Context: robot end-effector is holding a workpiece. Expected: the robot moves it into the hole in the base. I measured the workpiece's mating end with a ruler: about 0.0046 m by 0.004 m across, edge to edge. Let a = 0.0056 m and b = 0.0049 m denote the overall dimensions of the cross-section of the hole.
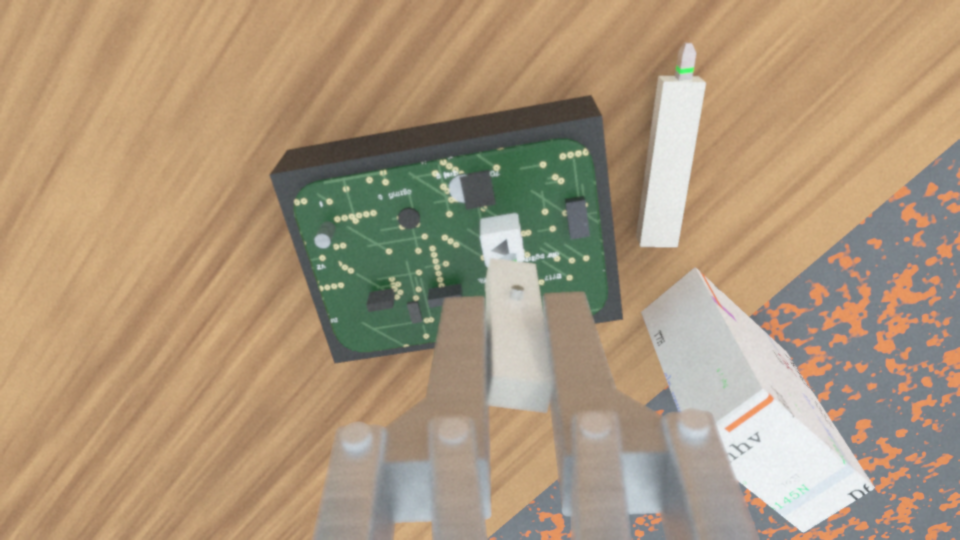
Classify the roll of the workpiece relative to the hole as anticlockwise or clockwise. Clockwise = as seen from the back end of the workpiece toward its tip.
Clockwise

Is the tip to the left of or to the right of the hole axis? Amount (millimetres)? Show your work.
Tip at (508, 256), hole at (502, 248)
Gap along the axis ≈ 4.3 mm
Pushed straight in, it lands at (508, 248)
Its miss has a component of 5.8 px to the right
Scale that way ≈ 3.94 px/mm
Offset = 5.8 / 3.94 = 1.5 mm
Final answer: 1.5 mm right

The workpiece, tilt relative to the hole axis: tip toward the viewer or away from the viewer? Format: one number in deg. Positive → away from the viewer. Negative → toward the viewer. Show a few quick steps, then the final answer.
If it were straight, the workpiece would be seen about 28° from end-on
It's seen about 26° from end-on
Its back end leans 28 - 26 = 2° toward the viewer, so its tip points away from the viewer
Final answer: +2
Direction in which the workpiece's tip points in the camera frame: [0.00, -0.45, 0.89]
